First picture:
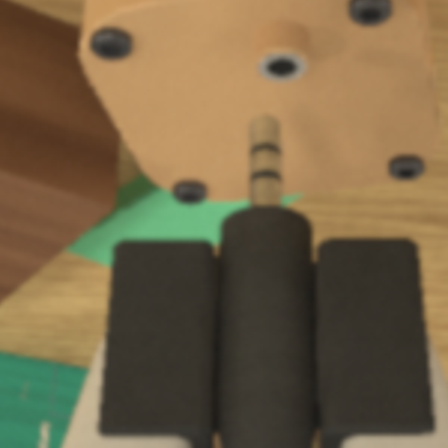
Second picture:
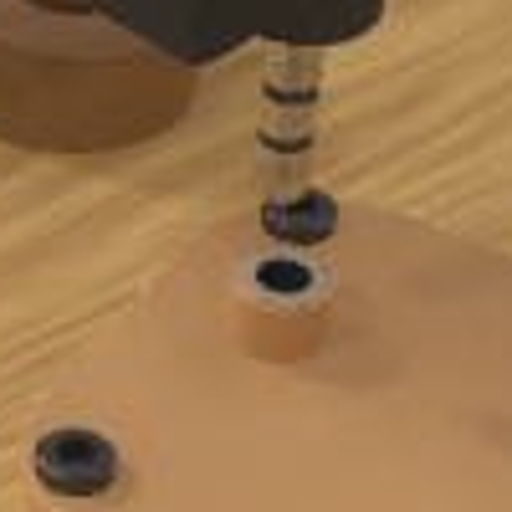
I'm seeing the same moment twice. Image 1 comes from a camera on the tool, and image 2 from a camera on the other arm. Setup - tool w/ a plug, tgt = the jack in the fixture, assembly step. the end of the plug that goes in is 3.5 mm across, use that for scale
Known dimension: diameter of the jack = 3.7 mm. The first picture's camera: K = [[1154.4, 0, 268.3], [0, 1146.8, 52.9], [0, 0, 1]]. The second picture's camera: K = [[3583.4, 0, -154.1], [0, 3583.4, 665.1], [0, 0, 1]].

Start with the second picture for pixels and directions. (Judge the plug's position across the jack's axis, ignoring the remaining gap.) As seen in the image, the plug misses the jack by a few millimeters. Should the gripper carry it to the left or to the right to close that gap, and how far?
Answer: To the right, 1 mm
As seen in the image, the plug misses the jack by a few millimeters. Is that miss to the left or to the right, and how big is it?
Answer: To the left, 1 mm
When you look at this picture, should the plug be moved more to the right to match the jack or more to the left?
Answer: right
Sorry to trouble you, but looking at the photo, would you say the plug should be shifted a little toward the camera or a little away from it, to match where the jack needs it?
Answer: away
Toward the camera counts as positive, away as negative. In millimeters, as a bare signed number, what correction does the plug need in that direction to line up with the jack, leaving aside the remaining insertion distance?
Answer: -2
